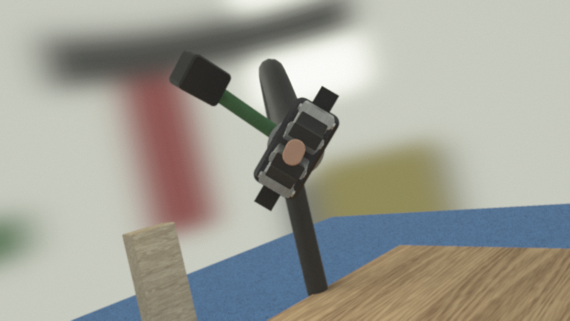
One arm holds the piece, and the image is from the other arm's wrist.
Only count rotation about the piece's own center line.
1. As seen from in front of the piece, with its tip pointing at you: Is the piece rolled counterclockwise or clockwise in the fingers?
Counterclockwise
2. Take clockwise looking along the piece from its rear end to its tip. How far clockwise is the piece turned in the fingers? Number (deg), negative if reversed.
7
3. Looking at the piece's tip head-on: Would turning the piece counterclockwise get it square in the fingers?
No
